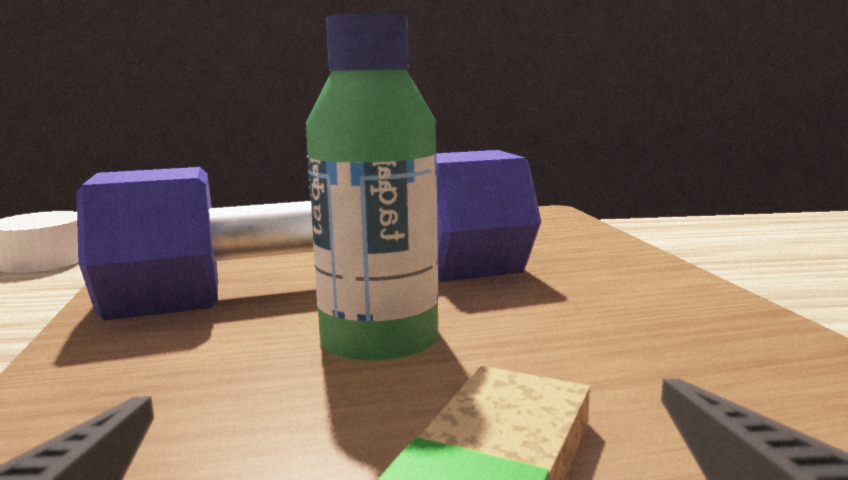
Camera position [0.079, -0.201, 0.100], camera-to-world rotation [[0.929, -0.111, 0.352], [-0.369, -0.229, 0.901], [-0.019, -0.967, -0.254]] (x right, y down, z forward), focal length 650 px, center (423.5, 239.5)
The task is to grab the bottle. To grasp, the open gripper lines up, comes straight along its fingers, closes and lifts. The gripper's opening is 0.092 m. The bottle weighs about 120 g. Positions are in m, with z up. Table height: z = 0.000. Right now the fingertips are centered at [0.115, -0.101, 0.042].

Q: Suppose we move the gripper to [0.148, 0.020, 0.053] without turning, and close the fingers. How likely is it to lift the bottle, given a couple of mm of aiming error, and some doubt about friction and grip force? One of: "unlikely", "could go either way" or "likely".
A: likely
